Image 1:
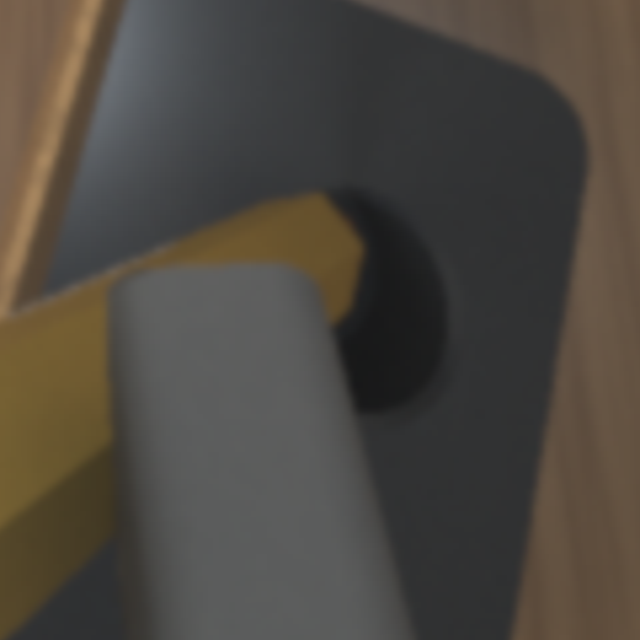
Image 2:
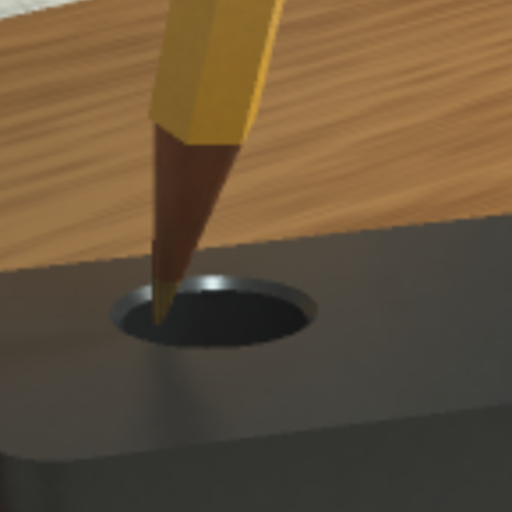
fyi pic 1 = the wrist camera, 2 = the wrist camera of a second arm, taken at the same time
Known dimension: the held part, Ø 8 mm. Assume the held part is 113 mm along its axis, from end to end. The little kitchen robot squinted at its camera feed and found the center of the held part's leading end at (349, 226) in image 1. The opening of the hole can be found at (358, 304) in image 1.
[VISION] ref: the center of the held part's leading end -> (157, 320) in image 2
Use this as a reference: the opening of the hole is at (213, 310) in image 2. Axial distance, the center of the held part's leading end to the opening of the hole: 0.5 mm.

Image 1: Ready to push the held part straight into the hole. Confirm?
Not yet. Swing the held part's back end 21 degrees right, pivoting on its leading end. Move the held part 5.5 mm toward the bottom of the picture. Then guide it straight in.
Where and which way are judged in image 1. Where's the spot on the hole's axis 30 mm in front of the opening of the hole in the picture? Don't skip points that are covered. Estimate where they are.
(470, 392)
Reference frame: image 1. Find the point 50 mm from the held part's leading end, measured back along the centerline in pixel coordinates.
(198, 326)
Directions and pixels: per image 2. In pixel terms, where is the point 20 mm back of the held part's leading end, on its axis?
(205, 103)
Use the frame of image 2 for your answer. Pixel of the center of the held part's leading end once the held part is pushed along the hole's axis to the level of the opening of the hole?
(157, 326)
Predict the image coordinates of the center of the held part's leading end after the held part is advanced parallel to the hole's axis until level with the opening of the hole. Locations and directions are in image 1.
(348, 225)
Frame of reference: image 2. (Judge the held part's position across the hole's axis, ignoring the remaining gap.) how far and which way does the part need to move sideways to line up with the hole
4.4 mm right
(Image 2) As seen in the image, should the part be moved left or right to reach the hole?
Right
